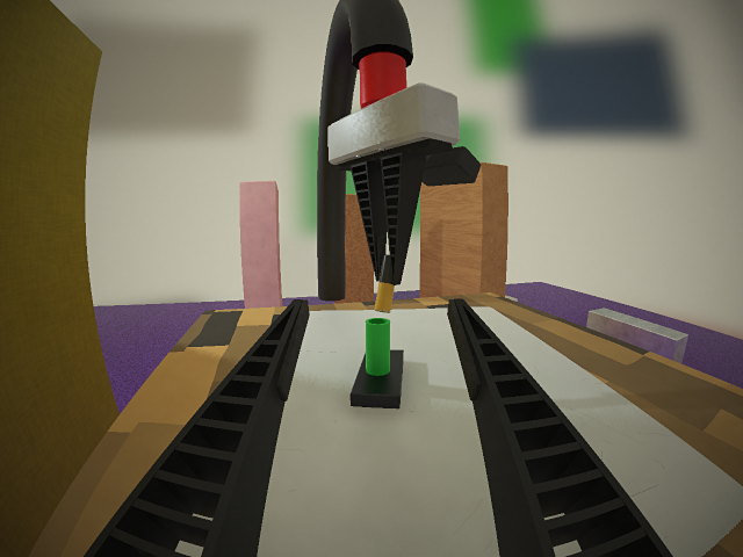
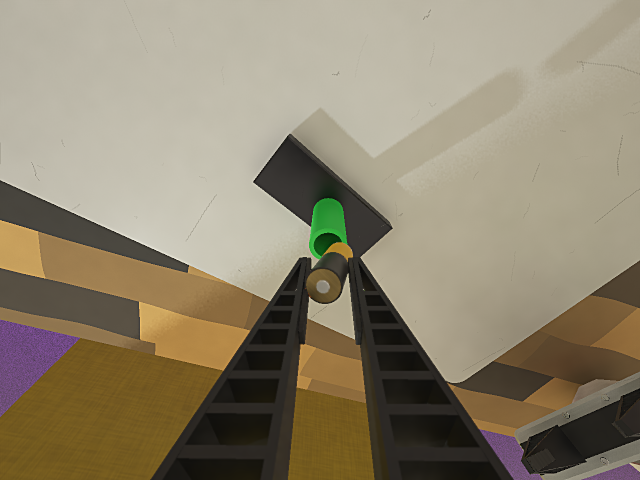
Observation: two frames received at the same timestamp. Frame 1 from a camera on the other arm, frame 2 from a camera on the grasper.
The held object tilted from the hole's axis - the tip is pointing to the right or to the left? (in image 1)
Left

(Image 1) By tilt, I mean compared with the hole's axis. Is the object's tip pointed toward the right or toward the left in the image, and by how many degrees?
Toward the left, 9°

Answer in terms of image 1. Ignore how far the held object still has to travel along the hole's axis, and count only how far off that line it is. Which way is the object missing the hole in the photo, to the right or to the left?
It's missing it to the right.

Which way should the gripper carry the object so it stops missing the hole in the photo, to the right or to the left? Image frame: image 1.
It should carry it to the left.

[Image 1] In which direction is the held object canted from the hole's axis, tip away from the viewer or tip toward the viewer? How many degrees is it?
Toward, 19°

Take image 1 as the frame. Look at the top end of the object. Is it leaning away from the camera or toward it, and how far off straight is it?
Away from the camera, 19 degrees

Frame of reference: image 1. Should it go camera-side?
No.

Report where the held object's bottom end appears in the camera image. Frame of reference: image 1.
x=382, y=311

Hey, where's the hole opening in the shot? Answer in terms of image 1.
x=377, y=321

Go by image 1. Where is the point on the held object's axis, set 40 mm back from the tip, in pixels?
x=389, y=267

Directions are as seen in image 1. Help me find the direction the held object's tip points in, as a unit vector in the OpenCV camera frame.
[-0.17, 0.97, -0.16]

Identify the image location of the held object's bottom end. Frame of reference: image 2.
x=339, y=254

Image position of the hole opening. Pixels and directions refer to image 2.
x=328, y=245

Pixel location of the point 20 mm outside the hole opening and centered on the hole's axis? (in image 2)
x=328, y=265

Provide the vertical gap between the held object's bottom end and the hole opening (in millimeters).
10.2 mm

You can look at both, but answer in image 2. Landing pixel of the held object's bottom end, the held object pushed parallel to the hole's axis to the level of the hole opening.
x=339, y=245

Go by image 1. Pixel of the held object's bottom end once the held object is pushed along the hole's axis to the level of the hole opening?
x=382, y=323

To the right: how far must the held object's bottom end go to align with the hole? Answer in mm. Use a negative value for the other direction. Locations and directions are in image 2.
-6.5

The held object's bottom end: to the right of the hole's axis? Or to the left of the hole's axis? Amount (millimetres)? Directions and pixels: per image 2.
Right, 6.5 mm

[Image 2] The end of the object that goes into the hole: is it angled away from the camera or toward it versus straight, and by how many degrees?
Away from the camera, 19°

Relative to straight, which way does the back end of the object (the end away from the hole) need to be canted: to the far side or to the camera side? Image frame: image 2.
Far side

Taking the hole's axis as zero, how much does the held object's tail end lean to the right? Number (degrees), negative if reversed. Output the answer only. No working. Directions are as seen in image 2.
-9
